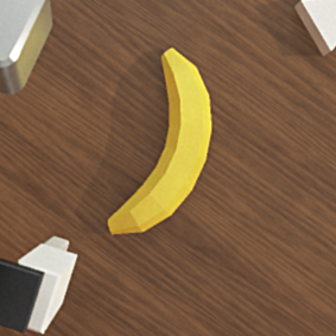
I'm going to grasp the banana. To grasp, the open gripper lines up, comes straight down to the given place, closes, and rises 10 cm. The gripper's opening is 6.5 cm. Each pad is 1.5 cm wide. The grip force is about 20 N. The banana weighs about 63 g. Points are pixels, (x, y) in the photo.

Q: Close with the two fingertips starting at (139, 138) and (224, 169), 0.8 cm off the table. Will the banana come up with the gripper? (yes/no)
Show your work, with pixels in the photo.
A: Way in: clear.
The fingers overlap it by 1.8 cm from their tips.
Width at the pads: 3.0 cm
Once gripped, the pads press on it about 5° from head-on.
Weight: about 63 g
Center of mass: (174, 150), 0.8 cm horizontally from the middle of where it's gripped
The pads can hold that.
Answer: yes
